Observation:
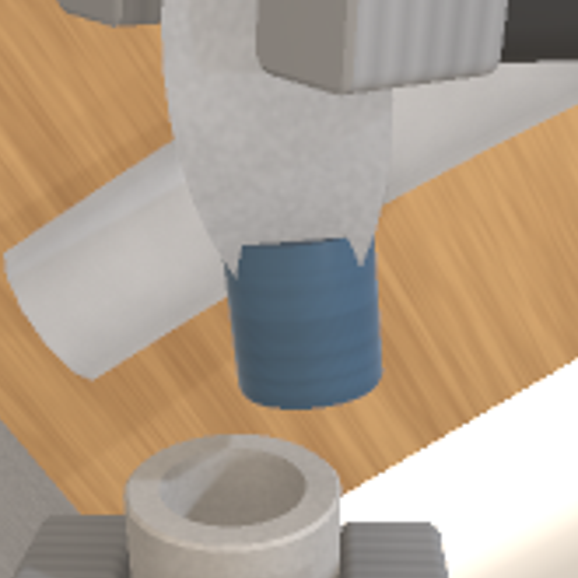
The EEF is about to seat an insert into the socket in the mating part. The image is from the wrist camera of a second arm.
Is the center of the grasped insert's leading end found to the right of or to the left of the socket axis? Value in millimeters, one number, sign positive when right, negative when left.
7.1
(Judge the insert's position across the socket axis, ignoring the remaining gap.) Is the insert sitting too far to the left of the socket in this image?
No
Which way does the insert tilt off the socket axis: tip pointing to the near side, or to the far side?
Near side
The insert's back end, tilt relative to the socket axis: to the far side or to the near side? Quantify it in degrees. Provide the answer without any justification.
Far side, 7.2°
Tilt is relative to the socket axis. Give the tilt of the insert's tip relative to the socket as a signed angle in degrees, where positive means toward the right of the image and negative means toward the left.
+5.3°
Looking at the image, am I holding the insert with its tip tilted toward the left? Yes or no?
No
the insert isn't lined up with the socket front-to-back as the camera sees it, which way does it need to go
forward, toward the camera
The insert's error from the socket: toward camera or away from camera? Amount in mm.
Away from camera, 5.4 mm.
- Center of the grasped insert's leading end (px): [311, 383]
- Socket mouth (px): [232, 485]
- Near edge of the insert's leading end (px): [312, 408]
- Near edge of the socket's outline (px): [231, 526]
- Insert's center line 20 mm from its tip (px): [289, 152]
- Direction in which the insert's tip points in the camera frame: [0.09, 0.88, 0.48]
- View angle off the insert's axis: 70.0°
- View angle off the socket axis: 58.0°
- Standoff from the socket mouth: 7.3 mm
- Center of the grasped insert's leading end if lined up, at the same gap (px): [230, 413]
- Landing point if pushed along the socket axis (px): [310, 454]
